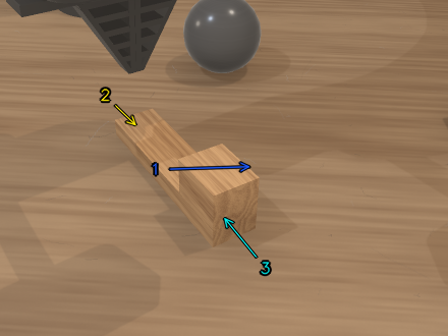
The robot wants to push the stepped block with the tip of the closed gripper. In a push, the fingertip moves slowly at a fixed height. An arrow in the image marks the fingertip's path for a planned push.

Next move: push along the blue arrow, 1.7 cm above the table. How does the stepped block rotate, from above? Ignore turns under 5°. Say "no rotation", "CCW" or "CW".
no rotation

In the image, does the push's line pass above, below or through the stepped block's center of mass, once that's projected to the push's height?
Through it

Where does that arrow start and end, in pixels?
From (169, 169) to (248, 166)
